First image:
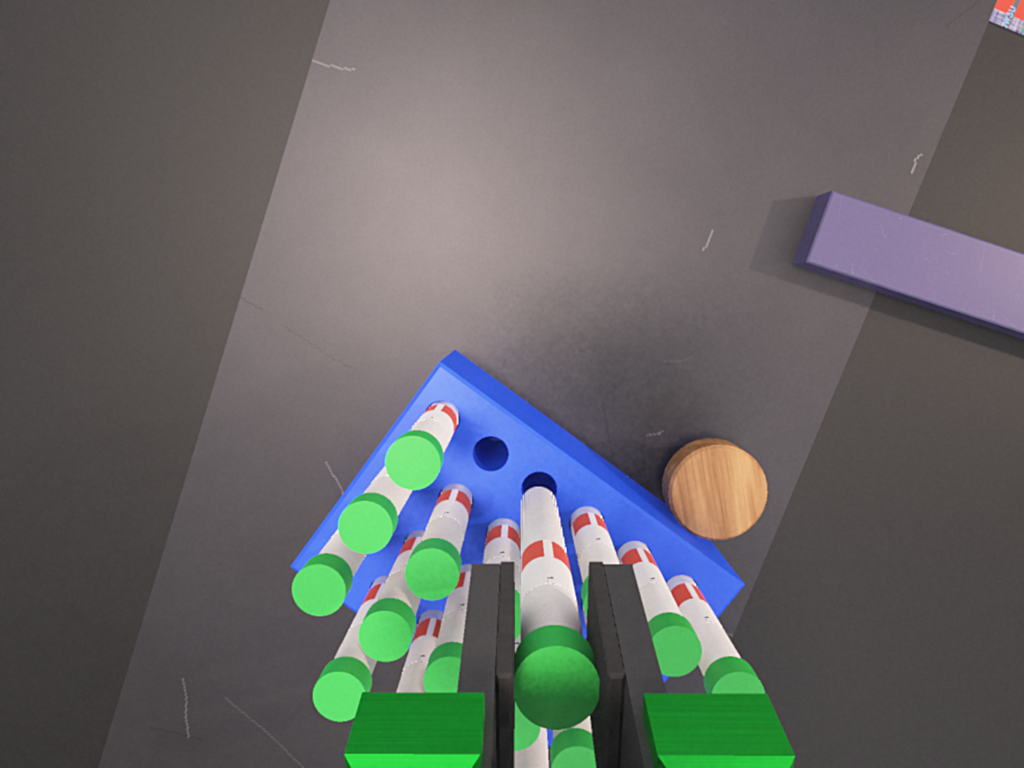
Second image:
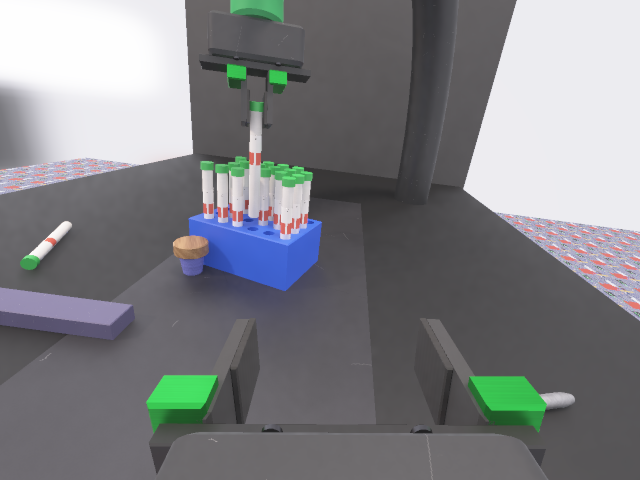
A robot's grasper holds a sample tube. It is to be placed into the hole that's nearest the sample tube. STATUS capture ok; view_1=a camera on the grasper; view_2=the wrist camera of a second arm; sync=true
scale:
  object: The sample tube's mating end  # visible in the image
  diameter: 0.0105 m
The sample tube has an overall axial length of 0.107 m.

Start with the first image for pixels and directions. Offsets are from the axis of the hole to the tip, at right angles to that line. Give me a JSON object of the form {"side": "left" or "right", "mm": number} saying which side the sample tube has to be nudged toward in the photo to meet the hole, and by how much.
{"side": "right", "mm": 1}
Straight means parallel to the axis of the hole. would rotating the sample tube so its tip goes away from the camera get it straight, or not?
no
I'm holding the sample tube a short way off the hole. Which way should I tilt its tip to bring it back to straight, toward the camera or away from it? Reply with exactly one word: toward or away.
toward
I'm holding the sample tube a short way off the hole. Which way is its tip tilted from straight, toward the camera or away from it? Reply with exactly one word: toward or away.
away
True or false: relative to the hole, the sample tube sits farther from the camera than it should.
True
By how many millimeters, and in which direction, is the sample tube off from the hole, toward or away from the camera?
1 mm away from the camera
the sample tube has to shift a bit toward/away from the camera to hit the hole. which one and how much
toward, 1 mm
